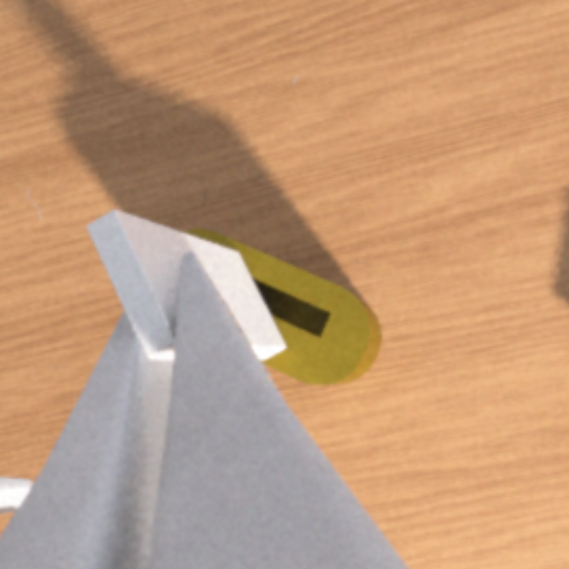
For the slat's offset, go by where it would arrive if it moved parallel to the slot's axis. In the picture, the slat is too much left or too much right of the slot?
Too much left

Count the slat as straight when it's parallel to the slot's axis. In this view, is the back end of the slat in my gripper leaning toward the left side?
Yes

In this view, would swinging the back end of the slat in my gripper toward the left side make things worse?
Yes

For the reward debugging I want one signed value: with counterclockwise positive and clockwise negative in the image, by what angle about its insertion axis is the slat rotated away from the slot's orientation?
-38°

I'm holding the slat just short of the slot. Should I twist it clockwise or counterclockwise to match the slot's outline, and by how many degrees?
Counterclockwise, 38 degrees.

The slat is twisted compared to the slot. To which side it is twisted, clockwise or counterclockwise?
Clockwise
